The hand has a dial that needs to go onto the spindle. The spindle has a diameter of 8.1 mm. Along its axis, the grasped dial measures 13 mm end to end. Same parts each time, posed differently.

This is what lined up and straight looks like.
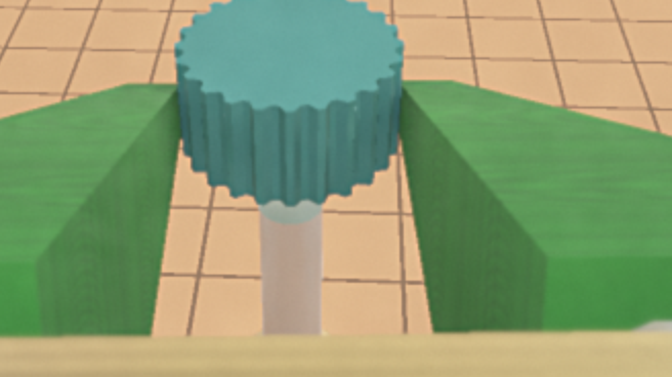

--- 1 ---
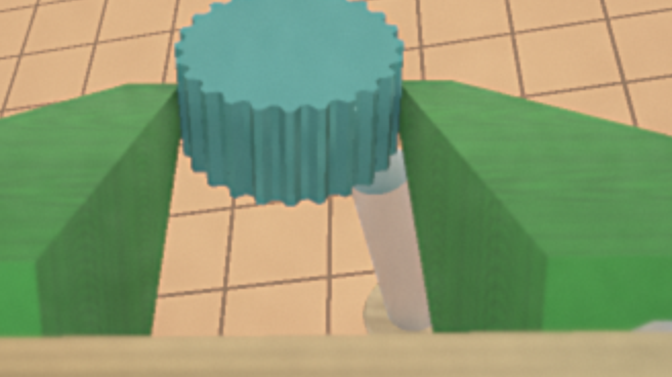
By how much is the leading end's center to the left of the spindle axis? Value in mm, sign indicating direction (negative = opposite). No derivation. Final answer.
9.1
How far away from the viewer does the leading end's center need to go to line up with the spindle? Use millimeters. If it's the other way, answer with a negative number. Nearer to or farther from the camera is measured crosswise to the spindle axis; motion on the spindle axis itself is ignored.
-1.8
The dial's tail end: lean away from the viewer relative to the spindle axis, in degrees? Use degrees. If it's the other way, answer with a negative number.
5
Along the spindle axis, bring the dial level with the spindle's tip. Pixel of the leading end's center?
[305, 181]

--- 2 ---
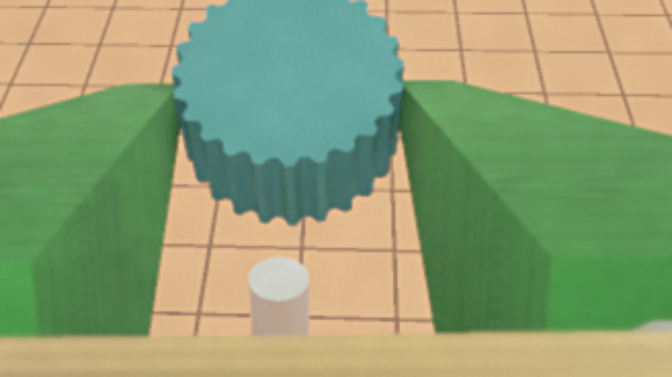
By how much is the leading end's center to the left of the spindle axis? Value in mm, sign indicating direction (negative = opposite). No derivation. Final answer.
-2.1
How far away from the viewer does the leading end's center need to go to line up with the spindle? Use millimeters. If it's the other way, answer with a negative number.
-0.7
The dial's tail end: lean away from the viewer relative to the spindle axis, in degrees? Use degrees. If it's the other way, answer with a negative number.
-19
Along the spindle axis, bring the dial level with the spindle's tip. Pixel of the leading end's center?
[294, 274]

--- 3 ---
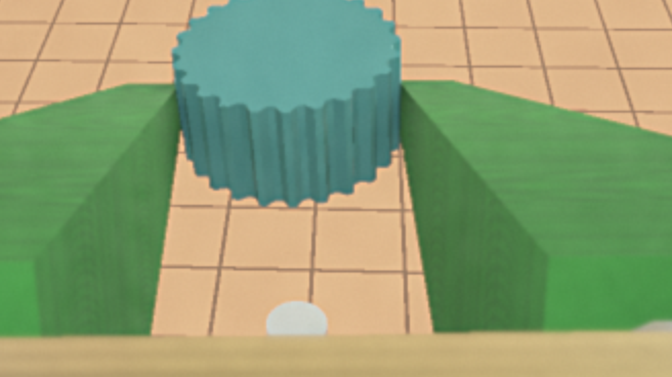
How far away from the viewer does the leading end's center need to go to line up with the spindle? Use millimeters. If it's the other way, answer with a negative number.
-3.5
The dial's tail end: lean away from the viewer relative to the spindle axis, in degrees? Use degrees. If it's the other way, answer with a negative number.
0
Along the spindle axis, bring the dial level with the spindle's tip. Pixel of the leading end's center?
[296, 304]

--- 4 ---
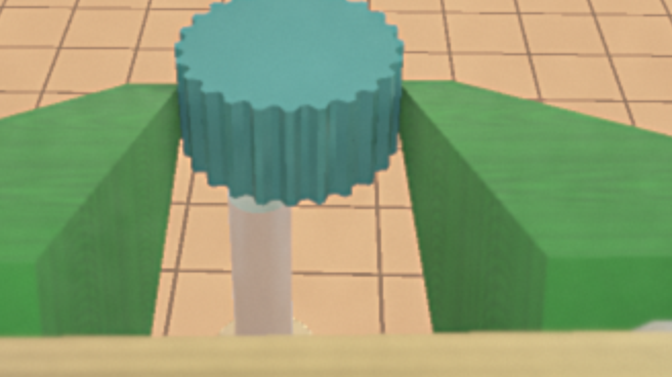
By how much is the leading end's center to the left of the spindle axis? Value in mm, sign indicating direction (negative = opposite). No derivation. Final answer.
-3.9
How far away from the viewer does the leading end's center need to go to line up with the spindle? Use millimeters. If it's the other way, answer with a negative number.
1.9
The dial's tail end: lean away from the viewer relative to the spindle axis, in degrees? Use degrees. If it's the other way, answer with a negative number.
0
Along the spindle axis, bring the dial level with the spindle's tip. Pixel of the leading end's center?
[290, 200]
